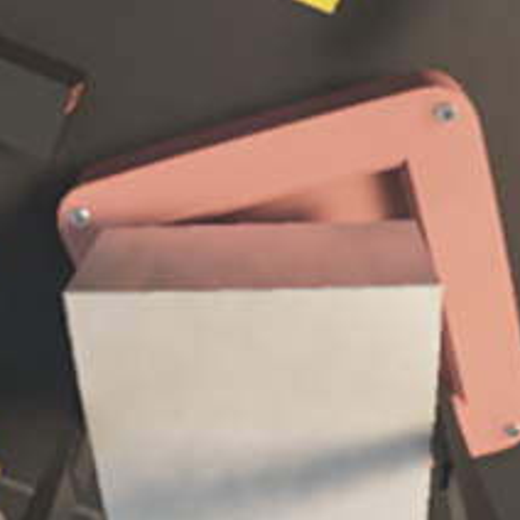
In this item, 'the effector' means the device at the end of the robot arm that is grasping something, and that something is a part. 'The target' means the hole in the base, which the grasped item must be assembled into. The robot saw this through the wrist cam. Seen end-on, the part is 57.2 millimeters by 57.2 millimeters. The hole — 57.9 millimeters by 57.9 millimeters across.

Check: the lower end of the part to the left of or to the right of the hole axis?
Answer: Left

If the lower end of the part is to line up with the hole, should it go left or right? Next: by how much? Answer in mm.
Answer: 6 mm right

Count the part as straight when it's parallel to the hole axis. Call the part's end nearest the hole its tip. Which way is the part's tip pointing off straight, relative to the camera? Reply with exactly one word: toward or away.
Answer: away

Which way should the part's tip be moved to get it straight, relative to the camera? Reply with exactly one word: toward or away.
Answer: toward

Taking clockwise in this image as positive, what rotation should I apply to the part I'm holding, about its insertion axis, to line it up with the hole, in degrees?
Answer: -15°

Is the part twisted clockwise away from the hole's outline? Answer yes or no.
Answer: Yes

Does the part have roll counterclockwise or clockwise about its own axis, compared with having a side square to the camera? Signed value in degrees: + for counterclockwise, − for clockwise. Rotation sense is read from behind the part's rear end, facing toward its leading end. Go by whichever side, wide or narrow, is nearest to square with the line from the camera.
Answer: +5
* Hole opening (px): (296,330)
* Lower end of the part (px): (264,360)
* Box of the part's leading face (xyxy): [103, 220, 414, 473]
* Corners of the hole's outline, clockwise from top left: (115,247), (399,169), (457,401), (214,456)
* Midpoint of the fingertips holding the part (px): (261,392)
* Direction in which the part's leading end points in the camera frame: [-0.03, -0.35, 0.93]
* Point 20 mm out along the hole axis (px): (294,390)

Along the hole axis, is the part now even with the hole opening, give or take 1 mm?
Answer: No
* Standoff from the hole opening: 11 mm
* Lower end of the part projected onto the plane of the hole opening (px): (266,330)
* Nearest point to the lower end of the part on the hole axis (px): (295,360)
